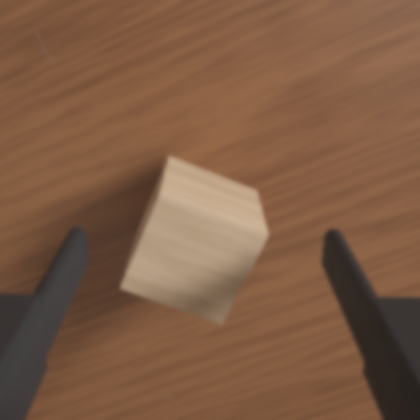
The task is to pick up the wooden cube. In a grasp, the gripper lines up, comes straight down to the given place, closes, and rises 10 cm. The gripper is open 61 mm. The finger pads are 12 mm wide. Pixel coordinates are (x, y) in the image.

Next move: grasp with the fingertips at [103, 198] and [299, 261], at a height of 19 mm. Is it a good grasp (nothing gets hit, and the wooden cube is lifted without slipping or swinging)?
Yes
